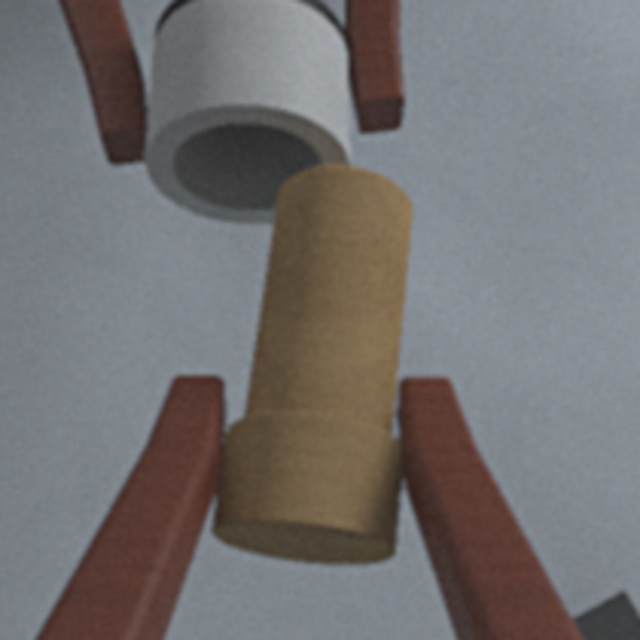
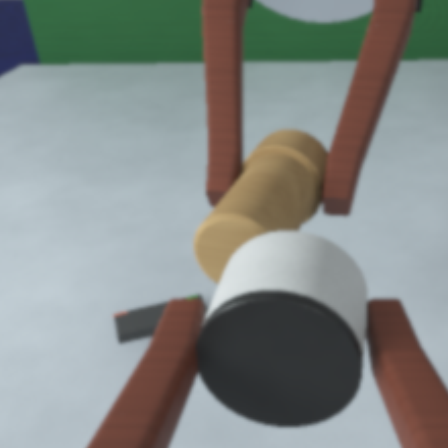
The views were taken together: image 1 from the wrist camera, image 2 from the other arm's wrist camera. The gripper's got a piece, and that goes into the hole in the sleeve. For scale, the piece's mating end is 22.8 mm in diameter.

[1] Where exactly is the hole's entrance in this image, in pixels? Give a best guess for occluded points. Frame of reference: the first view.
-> (248, 170)
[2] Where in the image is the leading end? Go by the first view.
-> (346, 199)
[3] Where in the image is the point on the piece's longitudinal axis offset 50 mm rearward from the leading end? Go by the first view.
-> (310, 486)
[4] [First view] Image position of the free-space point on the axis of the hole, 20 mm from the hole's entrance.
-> (245, 270)
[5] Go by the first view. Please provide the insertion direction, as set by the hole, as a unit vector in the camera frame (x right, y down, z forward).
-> [-0.01, -0.92, 0.40]
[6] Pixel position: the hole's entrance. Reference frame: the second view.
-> (294, 294)
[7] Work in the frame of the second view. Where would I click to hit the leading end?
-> (233, 256)
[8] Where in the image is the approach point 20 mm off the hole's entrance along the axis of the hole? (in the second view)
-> (304, 251)
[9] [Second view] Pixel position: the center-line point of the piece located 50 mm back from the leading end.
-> (285, 179)
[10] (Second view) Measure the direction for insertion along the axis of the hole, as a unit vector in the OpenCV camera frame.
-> [-0.15, 0.56, -0.82]
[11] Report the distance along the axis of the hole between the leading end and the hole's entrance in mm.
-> 9 mm
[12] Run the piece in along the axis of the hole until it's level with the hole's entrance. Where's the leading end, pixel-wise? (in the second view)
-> (225, 275)
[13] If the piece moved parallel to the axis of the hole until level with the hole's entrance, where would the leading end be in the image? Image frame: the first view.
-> (345, 155)
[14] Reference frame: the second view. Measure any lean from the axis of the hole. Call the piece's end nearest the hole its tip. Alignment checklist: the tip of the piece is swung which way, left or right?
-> left
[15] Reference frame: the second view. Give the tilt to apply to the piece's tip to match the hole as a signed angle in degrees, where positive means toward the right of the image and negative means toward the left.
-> +7°
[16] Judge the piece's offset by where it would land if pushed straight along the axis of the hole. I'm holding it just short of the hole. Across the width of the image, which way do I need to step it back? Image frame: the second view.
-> To the right.
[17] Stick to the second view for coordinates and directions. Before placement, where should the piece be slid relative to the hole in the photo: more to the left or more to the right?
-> It should be slid more to the right.
